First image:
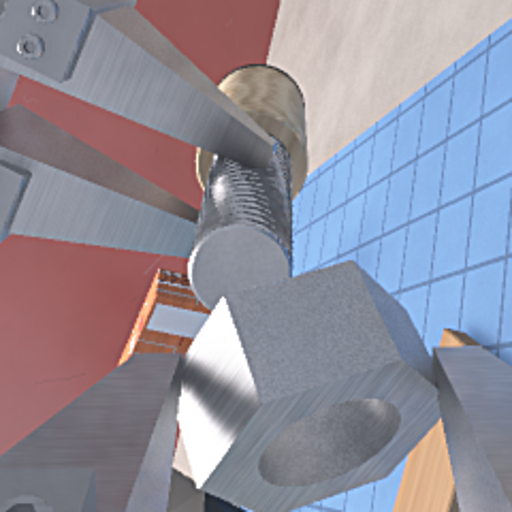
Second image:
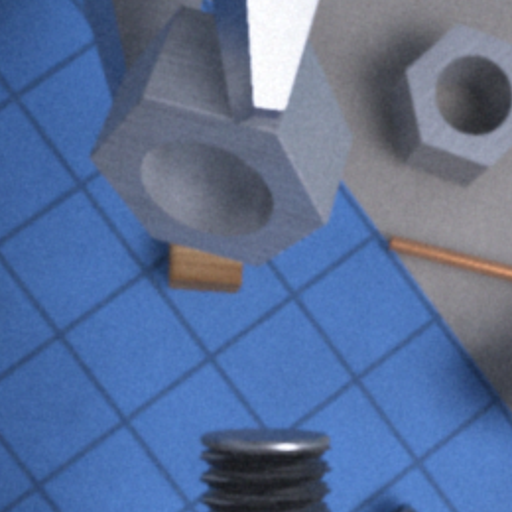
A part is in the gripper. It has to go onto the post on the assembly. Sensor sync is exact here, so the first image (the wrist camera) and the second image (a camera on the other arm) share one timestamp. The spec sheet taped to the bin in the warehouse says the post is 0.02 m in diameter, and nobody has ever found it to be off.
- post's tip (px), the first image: [240, 273]
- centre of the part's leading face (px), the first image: [289, 342]
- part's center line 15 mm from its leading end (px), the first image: [325, 431]
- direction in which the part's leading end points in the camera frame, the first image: [-0.33, -0.66, 0.68]
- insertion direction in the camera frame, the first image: [-0.01, -0.28, 0.96]
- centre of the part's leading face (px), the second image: [207, 191]
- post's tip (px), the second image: [265, 434]
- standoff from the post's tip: 35.6 mm
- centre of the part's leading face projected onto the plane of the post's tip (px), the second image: [208, 430]
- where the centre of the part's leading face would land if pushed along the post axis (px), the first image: [289, 246]
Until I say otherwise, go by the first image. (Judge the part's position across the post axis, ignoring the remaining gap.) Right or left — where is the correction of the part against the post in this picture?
Left
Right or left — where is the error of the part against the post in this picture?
Right
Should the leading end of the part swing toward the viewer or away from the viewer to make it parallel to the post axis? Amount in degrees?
away, 27 degrees
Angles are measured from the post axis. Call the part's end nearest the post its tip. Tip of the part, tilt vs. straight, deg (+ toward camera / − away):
27°
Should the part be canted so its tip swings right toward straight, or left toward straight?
Right
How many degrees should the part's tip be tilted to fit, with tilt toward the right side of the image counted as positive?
20°
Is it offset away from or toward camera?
Toward
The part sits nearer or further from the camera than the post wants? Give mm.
Nearer, 5.9 mm.
